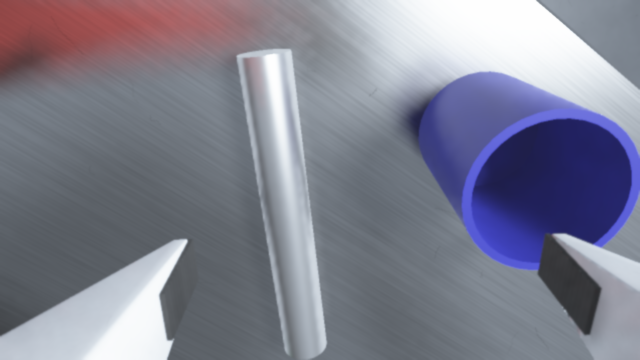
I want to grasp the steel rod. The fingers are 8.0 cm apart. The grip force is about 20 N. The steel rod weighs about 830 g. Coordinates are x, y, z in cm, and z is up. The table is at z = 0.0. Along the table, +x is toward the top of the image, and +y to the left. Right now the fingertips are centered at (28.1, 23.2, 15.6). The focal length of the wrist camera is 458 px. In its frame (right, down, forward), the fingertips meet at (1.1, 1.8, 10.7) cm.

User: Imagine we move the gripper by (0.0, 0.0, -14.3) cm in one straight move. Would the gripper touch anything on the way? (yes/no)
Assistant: yes

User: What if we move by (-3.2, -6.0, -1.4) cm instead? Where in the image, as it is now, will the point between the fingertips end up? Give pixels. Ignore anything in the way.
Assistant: (567, 325)

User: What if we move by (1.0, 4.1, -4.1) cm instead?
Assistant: (223, 158)

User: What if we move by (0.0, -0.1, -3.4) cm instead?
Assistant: (359, 197)
